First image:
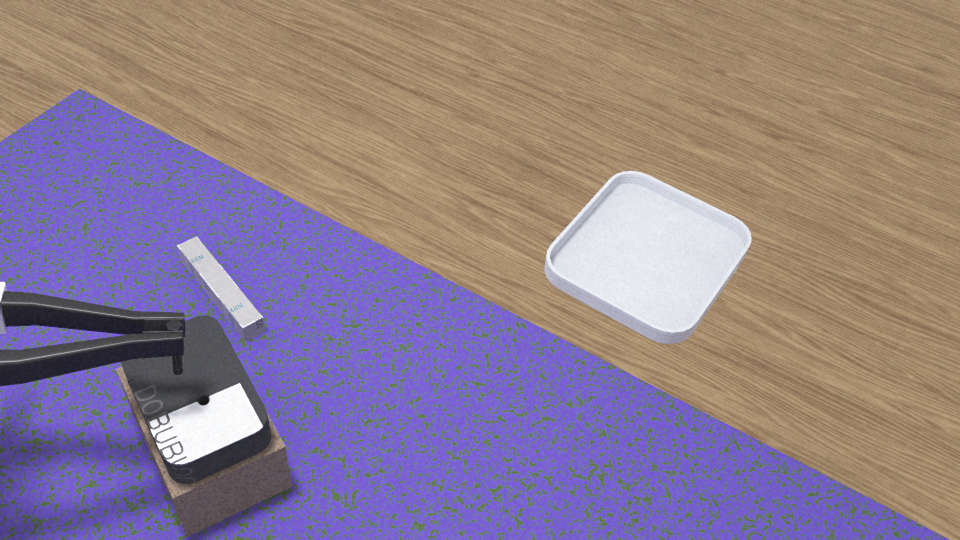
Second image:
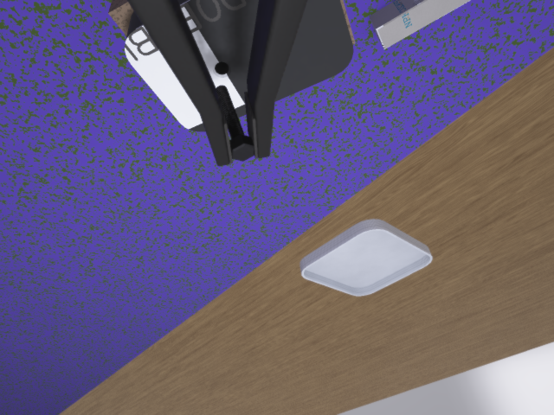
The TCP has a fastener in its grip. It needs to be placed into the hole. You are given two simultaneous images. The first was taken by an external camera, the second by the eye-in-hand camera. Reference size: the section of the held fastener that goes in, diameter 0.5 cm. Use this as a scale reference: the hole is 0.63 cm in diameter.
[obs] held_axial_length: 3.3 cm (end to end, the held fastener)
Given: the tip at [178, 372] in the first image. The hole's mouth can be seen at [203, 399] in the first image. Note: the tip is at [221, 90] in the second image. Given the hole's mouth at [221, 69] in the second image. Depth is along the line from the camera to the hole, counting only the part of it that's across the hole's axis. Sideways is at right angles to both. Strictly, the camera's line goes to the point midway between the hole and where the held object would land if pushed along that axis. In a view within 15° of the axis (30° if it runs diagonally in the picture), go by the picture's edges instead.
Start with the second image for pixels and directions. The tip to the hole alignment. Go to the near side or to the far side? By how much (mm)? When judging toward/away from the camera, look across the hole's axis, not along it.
Far side, 8.8 mm
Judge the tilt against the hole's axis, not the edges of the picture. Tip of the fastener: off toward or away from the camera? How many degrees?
Toward, 5°
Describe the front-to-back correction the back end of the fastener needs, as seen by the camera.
Leaning toward the camera
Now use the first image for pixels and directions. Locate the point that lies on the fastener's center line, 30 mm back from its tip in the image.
[174, 329]
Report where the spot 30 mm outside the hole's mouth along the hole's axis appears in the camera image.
[194, 367]
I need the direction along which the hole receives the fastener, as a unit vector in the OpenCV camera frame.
[-0.06, 0.66, 0.75]
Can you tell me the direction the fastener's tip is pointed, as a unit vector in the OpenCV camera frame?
[-0.12, 0.79, 0.60]
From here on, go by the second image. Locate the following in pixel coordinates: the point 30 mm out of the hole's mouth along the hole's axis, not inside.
[224, 112]
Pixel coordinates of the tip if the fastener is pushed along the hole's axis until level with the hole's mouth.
[218, 51]
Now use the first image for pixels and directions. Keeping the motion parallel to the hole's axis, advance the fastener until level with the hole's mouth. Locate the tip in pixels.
[187, 401]
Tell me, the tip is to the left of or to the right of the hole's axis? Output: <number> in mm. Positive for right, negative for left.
-8.6
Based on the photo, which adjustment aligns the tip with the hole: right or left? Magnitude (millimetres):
Right, 8.6 mm
